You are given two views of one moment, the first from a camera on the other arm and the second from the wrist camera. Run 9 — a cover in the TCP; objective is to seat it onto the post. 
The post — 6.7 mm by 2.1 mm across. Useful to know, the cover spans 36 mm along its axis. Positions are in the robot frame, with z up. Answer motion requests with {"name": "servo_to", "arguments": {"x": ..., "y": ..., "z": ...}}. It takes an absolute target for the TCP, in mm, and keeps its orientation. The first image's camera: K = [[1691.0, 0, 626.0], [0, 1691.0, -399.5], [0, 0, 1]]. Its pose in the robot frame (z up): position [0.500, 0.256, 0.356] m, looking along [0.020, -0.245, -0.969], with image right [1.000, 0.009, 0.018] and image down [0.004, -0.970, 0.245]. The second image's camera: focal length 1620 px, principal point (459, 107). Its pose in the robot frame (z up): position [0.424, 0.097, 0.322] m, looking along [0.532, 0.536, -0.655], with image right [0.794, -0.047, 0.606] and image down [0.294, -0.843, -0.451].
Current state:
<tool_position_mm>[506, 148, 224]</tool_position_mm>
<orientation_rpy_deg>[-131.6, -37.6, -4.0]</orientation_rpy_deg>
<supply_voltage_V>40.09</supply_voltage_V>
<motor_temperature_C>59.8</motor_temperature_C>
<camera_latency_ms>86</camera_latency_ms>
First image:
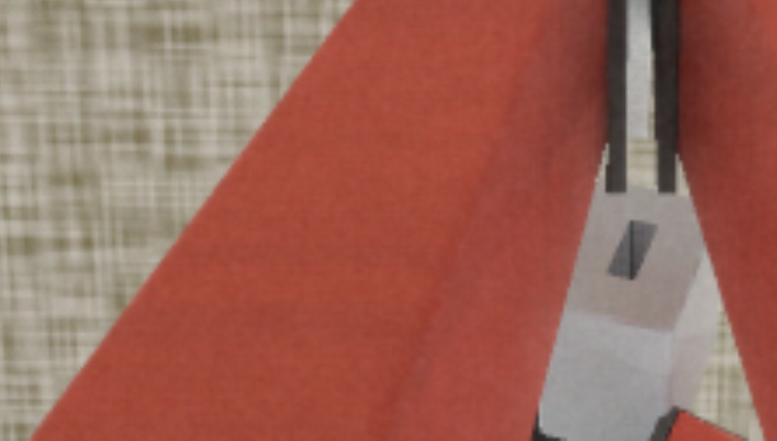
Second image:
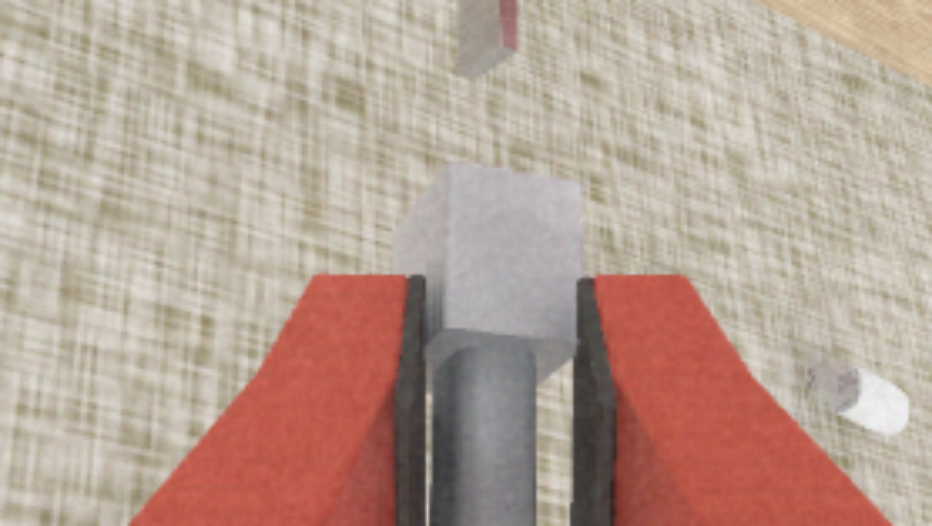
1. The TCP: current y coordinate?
148

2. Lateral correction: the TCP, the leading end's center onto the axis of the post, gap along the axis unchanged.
{"name": "servo_to", "arguments": {"x": 506, "y": 148, "z": 224}}

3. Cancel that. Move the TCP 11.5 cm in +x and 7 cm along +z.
{"name": "servo_to", "arguments": {"x": 621, "y": 148, "z": 294}}
